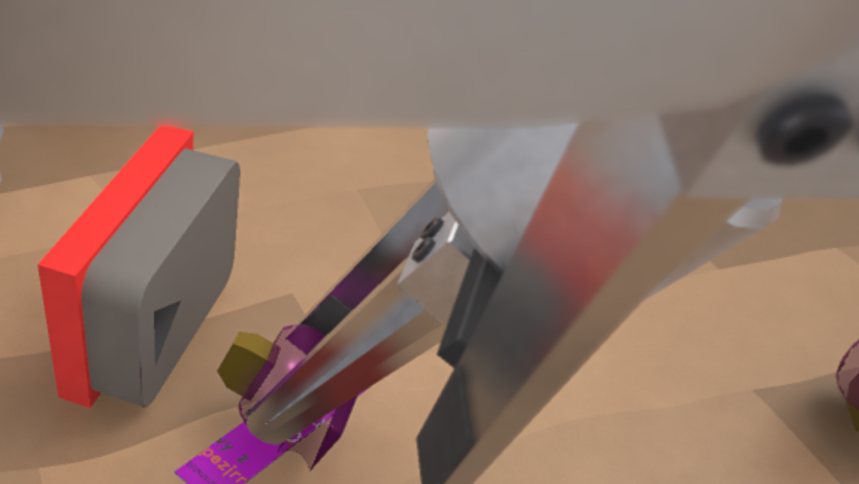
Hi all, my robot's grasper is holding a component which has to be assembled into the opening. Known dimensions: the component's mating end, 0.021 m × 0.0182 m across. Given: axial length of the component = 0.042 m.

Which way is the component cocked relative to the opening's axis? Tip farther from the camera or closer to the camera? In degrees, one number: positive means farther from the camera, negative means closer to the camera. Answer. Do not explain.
-14

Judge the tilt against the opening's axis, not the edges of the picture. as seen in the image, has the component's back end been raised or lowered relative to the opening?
it's been lowered.

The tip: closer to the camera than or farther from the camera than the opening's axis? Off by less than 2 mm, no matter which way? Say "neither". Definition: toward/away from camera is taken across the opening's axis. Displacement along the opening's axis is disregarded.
neither

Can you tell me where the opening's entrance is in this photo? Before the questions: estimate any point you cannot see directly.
(163, 326)

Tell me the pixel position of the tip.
(229, 348)

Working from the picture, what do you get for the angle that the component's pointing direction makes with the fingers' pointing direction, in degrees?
80°

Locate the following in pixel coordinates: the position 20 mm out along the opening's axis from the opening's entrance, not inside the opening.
(219, 343)

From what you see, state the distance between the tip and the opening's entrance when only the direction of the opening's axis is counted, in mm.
23.8 mm

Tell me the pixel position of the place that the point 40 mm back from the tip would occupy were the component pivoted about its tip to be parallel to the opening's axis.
(348, 385)

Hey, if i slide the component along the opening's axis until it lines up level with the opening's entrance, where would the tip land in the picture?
(163, 327)
